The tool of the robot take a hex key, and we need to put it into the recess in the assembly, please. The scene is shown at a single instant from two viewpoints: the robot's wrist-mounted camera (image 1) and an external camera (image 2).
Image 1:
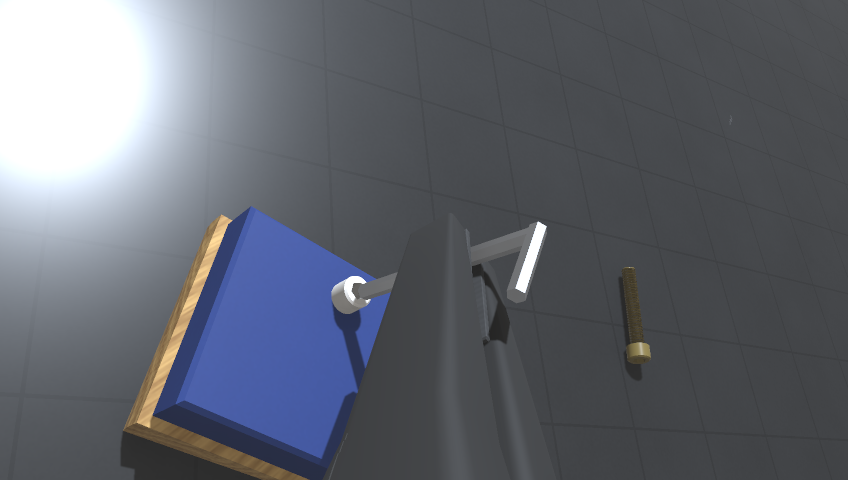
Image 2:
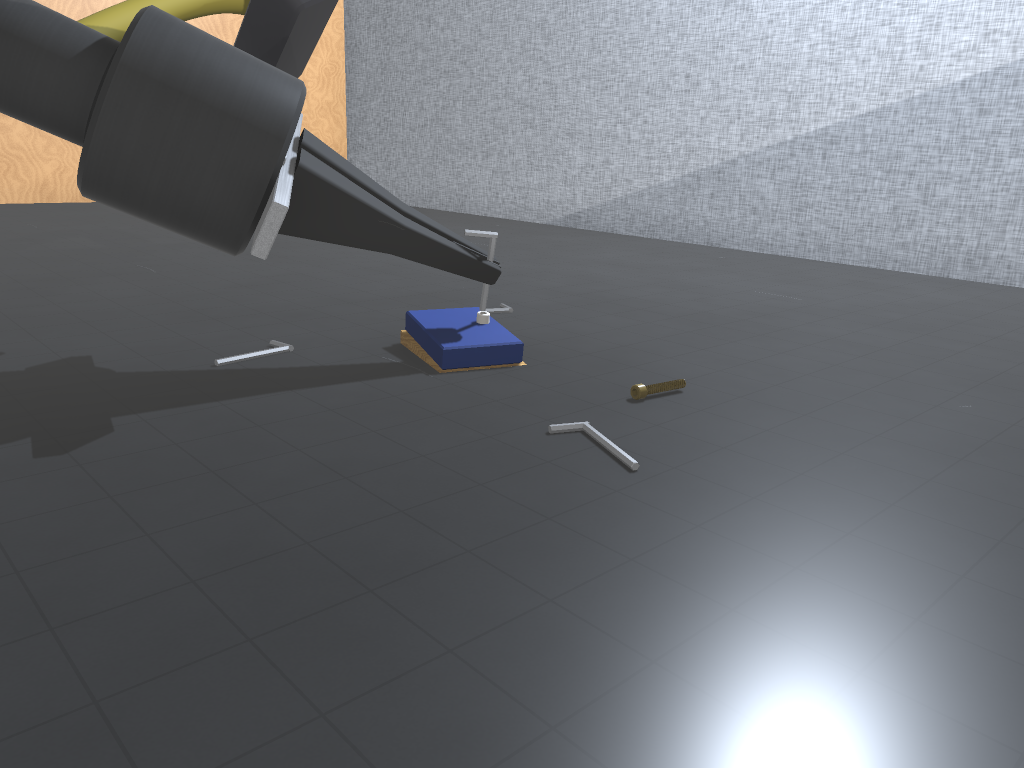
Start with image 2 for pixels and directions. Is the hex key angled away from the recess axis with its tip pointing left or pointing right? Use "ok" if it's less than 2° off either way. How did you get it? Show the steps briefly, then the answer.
Tip at (482, 310)
30 mm back along its center line: (491, 253)
If it were straight, that would be at (487, 249)
The difference has a component of 4.4 px right
At about 2.13 px/mm, that's 4.4 / 2.13 = 2.1 mm
Its tail end leans asin(2.1 / 30) = 4° that way, so its tip points left
Answer: Left
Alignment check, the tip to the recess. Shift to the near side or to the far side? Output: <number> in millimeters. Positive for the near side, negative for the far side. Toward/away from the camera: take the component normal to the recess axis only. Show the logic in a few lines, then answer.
Image 2: tip at (482, 310), recess at (483, 312)
Image 1: tip at (362, 292), recess at (359, 290)
Let g be the gap along the axis, d the offset away from image 2's camera, and s the offset to the right in image 2
s ≈ -0.6 mm
In image 2 it looks 1.1 mm out along the axis: 0.95 g + 0.31 d = 1.1
In image 1 it looks 0.6 mm across the axis (down is positive): -0.96 d - 0.28 s = 0.6
Solving: g = 1.3 mm, d = -0.4 mm
Answer: -0.4
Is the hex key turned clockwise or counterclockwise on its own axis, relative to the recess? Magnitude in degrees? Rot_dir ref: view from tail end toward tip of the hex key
Clockwise, 14°
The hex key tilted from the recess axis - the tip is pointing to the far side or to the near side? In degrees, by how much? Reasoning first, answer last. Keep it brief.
If it were straight, the hex key would be seen about 72° from end-on
It's seen about 64° from end-on
Its tail end leans 72 - 64 = 8° to the near side, so its tip points to the far side
Answer: Far side, 8°
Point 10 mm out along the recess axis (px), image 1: (391, 274)
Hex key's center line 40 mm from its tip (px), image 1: (542, 233)
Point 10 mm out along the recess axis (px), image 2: (485, 293)
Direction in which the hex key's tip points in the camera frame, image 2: [-0.16, 0.84, 0.51]
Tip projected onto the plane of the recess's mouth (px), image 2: (482, 313)
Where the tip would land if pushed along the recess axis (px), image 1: (358, 294)
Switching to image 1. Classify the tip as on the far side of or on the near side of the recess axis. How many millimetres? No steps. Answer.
Near side, 0.5 mm
